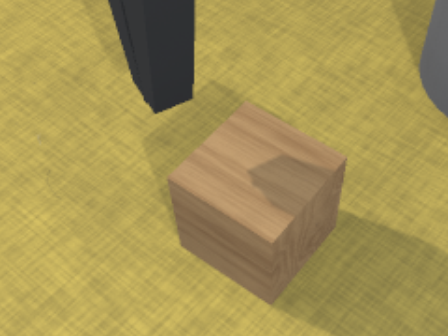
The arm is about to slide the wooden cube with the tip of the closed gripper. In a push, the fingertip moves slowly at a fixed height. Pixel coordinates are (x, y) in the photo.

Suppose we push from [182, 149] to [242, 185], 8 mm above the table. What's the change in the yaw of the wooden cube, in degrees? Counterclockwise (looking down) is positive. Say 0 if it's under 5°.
-24
